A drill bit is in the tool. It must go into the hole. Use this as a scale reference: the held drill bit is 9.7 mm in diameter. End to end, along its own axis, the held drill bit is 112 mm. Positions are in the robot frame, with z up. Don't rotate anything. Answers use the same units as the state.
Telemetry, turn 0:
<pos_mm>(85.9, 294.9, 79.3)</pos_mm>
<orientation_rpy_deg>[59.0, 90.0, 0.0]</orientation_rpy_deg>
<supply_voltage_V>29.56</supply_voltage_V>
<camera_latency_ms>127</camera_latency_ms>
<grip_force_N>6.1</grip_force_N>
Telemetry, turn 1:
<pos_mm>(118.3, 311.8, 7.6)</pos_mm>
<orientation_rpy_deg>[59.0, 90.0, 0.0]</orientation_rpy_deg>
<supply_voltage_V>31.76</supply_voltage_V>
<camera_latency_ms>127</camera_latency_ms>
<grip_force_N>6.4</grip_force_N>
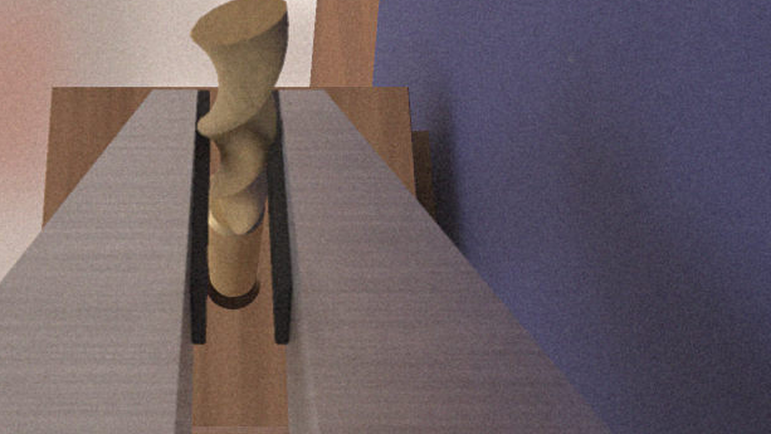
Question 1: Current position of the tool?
(118.3, 311.8, 7.6)
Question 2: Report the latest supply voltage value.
31.76 V
